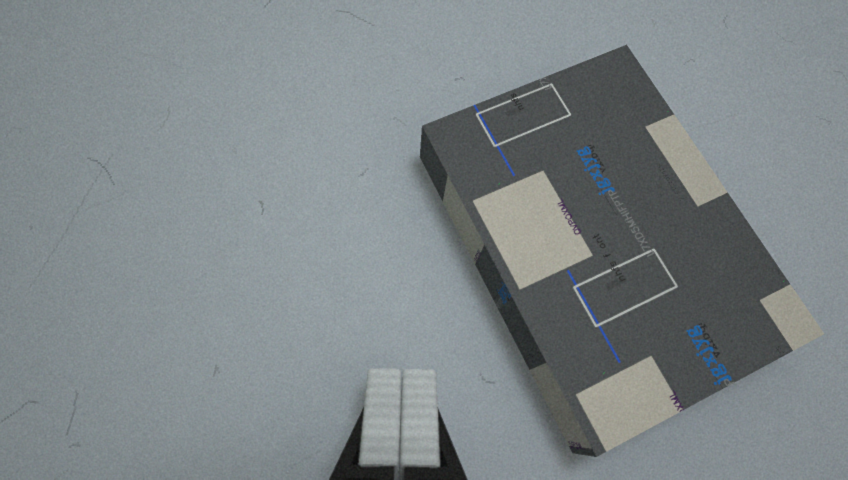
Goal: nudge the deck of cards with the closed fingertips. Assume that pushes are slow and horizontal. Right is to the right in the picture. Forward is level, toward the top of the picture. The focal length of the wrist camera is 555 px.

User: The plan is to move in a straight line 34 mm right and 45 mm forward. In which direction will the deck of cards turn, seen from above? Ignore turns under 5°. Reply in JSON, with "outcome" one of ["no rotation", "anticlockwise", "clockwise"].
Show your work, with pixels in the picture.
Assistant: The push goes from (401, 395) to (525, 228).
In the picture, it goes mostly up.
The center of mass is at (601, 236).
The push's line passes left of the center of mass.
Pushing up, left of the center of mass, turns it clockwise.
Answer: {"outcome": "clockwise"}
